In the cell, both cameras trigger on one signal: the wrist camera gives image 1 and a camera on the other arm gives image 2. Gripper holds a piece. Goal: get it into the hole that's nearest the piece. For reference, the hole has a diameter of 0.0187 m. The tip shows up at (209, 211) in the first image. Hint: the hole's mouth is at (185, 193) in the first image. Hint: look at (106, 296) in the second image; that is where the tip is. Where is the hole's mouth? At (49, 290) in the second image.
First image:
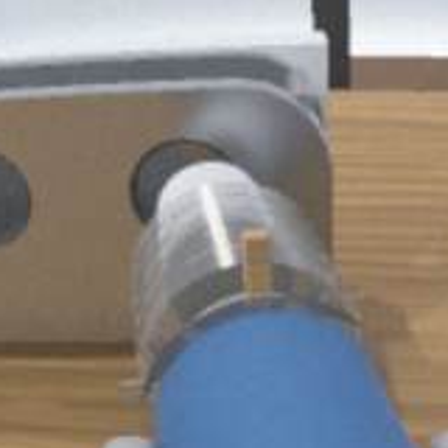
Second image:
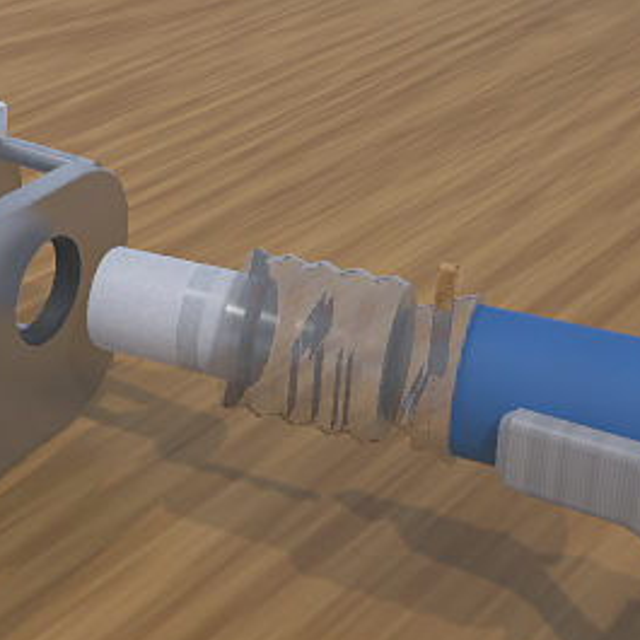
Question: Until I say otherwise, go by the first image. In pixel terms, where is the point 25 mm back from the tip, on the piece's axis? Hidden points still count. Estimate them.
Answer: (227, 272)

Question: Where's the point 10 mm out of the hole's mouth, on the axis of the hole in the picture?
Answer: (180, 214)

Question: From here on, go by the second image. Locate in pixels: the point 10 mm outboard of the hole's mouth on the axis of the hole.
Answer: (96, 307)

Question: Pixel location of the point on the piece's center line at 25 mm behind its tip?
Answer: (244, 328)

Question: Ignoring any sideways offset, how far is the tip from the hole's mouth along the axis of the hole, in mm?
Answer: 8.9 mm

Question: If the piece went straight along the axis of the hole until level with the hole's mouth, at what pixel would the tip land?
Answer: (64, 281)

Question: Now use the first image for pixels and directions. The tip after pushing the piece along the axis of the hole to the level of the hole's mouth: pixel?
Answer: (213, 193)

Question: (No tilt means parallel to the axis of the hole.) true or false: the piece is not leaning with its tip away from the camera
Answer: false

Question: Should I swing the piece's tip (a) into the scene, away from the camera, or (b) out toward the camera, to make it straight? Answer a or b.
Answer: b

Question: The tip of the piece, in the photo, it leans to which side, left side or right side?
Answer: left

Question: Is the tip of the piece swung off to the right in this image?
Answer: No.

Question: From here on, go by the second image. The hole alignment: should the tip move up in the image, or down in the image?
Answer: down
